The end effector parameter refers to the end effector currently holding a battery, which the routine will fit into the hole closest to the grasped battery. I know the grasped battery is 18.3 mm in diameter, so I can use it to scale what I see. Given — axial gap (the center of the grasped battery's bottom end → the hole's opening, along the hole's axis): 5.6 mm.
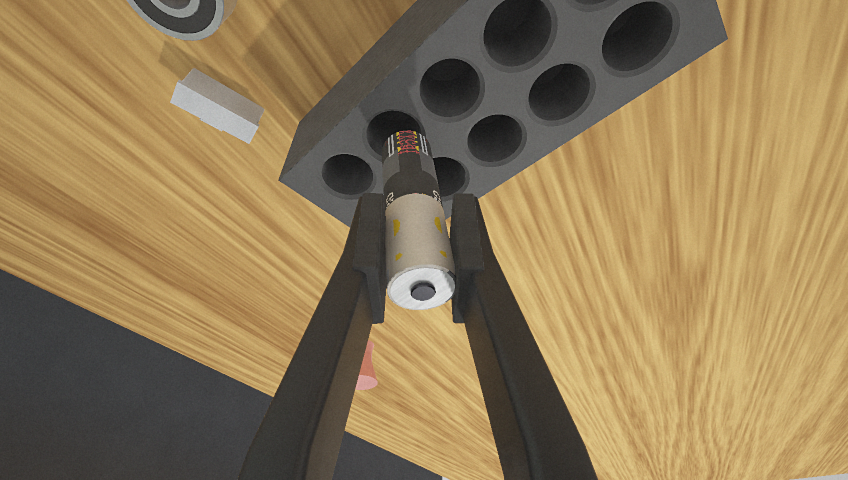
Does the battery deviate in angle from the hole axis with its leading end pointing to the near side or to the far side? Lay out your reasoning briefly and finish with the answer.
If it were straight, the battery would be seen about 35° from end-on
It's seen about 32° from end-on
Its back end leans 35 - 32 = 3° to the near side, so its leading end points to the far side
Final answer: Far side
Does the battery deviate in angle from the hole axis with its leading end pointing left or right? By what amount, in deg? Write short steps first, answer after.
Leading end at (406, 152)
50 mm back along its center line: (417, 247)
If it were straight, that would be at (405, 254)
The difference has a component of 12.1 px right
At about 3.53 px/mm, that's 12.1 / 3.53 = 3.4 mm
Its back end leans asin(3.4 / 50) = 4° that way, so its leading end points left
Final answer: 4° left
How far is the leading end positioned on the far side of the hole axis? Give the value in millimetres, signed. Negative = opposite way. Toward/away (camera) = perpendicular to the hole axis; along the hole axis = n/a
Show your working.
Leading end at (406, 152), hole at (394, 138)
Gap along the axis ≈ 5.6 mm
Pushed straight in, it lands at (406, 143)
Its miss has a component of 4.9 px to the far side
Scale that way ≈ 2.28 px/mm
Offset = 4.9 / 2.28 = 2.1 mm
Final answer: +2.1
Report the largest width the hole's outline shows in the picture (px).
56
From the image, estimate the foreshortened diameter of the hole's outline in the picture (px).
48
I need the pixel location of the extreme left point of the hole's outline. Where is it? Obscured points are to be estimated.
(366, 137)
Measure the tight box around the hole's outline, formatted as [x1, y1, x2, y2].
[366, 112, 421, 161]
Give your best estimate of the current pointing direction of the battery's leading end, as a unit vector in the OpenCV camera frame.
[-0.10, -0.70, 0.71]
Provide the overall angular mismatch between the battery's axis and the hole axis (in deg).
5
